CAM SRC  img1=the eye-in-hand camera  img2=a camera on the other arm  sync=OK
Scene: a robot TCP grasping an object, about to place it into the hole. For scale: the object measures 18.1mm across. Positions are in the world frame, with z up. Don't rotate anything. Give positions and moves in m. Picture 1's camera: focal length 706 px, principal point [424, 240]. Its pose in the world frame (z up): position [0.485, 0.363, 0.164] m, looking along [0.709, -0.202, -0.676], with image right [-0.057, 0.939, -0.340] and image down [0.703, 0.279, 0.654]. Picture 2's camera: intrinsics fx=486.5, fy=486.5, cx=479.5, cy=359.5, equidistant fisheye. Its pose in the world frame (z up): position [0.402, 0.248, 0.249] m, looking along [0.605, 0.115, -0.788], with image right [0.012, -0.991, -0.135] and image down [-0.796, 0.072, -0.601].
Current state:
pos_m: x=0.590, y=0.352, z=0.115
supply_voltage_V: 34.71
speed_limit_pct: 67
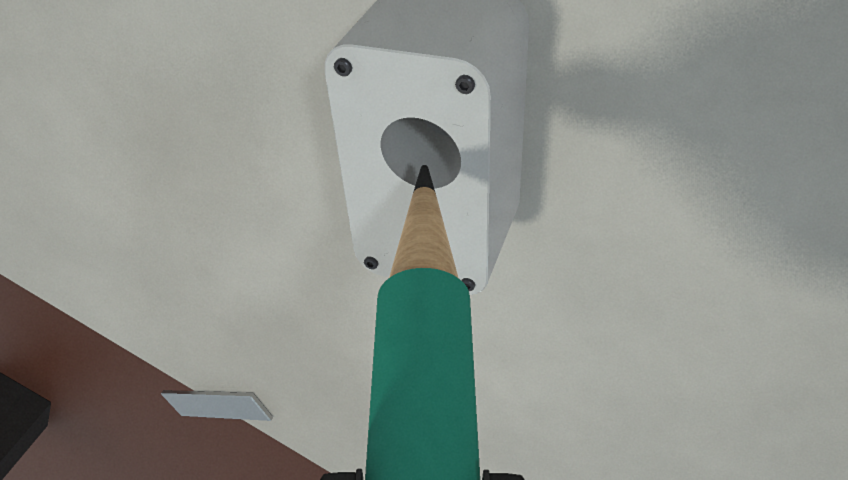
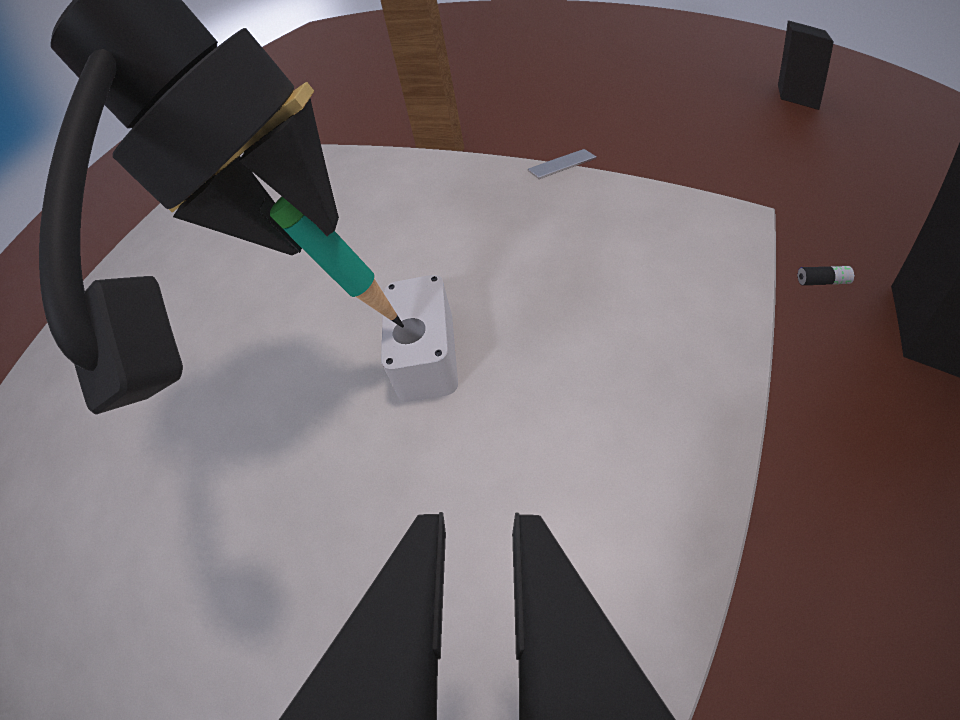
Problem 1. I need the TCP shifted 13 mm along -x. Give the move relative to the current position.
x=-0.013, y=0.000, z=0.000
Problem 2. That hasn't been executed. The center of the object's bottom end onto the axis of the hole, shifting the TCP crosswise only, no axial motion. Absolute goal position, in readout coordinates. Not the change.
x=0.590, y=0.349, z=0.115
